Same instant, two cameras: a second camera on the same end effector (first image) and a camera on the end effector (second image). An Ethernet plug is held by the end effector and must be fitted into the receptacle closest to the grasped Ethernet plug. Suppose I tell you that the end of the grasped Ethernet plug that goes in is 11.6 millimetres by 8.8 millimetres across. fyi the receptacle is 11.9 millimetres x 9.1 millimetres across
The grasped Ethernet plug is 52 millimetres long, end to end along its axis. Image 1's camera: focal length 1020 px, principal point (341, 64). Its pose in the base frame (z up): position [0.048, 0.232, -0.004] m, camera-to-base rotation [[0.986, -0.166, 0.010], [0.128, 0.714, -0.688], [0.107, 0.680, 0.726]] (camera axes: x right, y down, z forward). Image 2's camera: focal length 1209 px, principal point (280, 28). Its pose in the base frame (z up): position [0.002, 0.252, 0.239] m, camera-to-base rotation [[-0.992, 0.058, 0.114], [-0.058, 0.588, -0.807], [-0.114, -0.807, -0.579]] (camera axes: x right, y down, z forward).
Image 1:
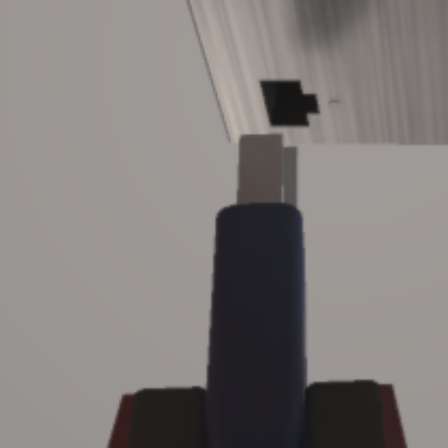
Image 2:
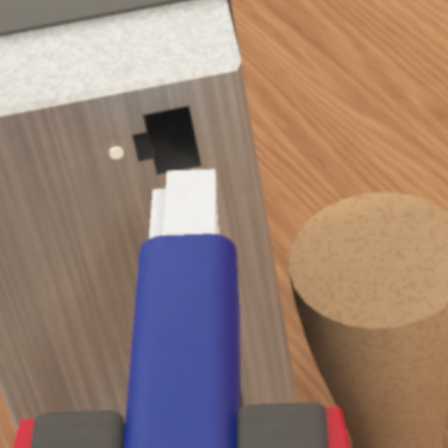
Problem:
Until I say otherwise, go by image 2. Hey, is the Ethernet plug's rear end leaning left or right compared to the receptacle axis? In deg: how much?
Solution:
Left, 7.7°
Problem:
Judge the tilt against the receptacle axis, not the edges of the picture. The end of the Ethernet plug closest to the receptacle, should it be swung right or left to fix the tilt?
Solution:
It should be swung left.
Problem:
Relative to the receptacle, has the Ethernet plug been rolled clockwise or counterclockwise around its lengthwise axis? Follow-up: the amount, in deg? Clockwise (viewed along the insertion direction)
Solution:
Clockwise, 5.5°
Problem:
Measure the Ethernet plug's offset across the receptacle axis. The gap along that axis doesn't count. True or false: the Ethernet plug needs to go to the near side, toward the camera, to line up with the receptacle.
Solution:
True
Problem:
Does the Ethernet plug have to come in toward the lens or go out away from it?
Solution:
in
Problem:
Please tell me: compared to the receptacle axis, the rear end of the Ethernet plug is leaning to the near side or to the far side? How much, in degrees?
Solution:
Far side, 0.4°
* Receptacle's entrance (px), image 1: (284, 104)
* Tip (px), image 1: (263, 156)
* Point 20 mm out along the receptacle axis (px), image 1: (267, 202)
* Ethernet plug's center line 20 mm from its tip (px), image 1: (261, 264)
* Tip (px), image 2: (193, 199)
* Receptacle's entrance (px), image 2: (172, 140)
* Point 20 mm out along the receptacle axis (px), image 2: (186, 235)
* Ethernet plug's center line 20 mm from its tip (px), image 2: (189, 309)
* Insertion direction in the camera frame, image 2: [-0.17, -0.56, 0.81]
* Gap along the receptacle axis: 12 mm
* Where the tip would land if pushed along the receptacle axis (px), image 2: (184, 145)
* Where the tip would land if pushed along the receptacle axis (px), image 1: (274, 99)
